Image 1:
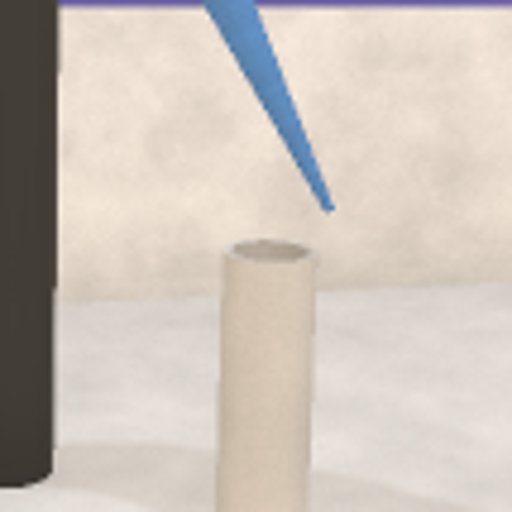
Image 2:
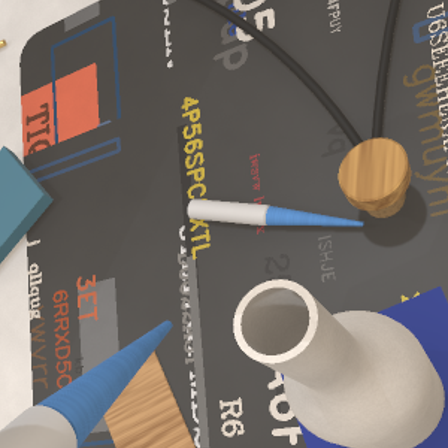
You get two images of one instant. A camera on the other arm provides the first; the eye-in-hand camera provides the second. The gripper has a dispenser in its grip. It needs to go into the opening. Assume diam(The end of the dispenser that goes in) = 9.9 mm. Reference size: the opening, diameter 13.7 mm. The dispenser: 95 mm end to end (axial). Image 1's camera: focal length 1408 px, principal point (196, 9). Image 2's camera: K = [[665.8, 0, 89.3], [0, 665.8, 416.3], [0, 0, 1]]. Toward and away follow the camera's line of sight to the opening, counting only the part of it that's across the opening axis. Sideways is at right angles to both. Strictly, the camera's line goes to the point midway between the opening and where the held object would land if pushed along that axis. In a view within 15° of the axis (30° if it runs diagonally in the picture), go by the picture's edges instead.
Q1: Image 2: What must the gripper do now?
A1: Swing the dispenser's back end 26.9° toward the top of the picture and 18.4° away from the viewer, pivoting on its tip. Shift the dispenser 11.2 mm toward the top of the picture and 18.7 mm toward the viewer. Then guide it straight in.
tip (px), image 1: (330, 211)
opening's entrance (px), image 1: (270, 250)
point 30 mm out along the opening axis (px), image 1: (275, 83)
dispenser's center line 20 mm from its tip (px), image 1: (284, 117)
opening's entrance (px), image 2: (274, 321)
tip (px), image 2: (168, 325)
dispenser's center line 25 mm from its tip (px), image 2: (116, 372)
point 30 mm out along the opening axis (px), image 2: (219, 281)
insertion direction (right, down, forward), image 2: [0.53, 0.09, 0.85]
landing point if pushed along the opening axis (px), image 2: (173, 327)
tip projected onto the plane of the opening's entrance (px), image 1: (329, 226)

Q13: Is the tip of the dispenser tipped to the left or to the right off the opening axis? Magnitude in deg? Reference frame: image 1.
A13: right, 27.8°

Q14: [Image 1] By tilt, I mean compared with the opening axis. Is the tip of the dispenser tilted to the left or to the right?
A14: The tip is tilted to the right.

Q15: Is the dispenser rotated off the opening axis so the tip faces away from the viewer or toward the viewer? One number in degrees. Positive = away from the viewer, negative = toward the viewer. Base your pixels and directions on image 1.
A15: -16.8

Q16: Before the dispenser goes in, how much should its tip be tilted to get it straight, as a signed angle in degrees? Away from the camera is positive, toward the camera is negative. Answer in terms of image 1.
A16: +16.8°
